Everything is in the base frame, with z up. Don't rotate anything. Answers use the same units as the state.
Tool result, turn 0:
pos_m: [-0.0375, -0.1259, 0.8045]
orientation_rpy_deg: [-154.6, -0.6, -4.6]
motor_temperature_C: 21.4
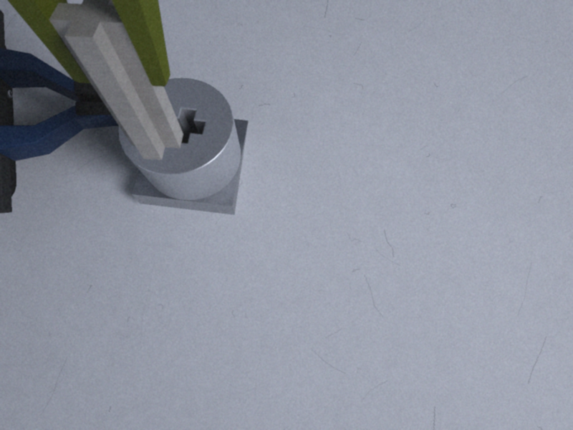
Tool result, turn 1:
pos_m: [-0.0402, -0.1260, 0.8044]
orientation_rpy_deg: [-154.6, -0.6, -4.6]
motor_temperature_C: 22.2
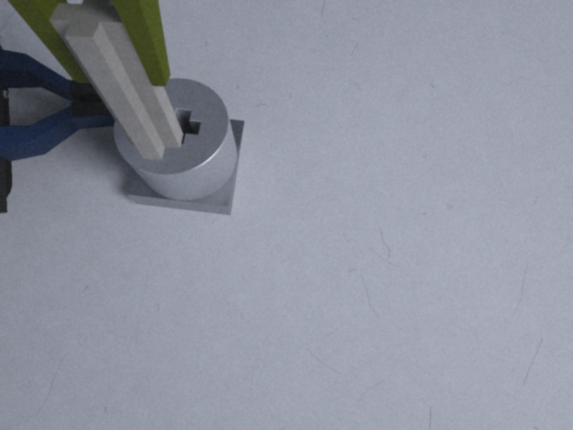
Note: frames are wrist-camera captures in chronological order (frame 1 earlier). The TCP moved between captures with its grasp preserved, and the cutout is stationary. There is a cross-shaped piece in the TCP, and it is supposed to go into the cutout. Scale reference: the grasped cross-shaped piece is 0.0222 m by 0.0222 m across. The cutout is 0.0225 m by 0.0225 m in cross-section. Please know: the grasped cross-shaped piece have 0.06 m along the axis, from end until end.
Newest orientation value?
[-154.6, -0.6, -4.6]
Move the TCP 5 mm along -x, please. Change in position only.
[-0.0050, 0.0000, 0.0000]
